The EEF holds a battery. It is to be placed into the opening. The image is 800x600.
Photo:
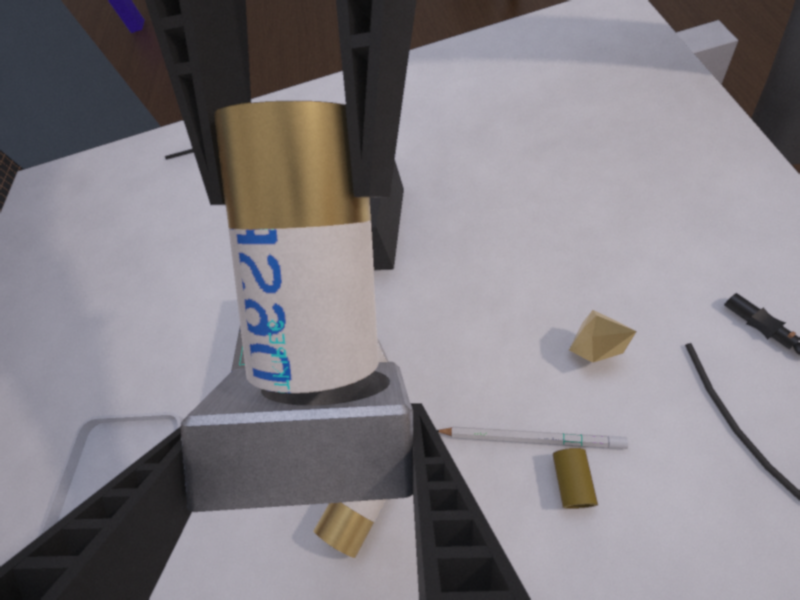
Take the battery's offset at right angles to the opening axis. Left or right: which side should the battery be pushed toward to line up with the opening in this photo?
right
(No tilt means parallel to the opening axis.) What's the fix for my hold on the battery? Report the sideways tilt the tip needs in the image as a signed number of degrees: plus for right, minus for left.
-2°
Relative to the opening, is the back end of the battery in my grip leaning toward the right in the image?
No
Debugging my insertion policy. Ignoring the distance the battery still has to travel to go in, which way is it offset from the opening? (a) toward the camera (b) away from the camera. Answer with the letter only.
a
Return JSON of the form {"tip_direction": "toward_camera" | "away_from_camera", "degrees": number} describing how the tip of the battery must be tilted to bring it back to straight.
{"tip_direction": "toward_camera", "degrees": 5}
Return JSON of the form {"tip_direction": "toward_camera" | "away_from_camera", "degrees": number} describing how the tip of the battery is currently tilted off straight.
{"tip_direction": "away_from_camera", "degrees": 5}
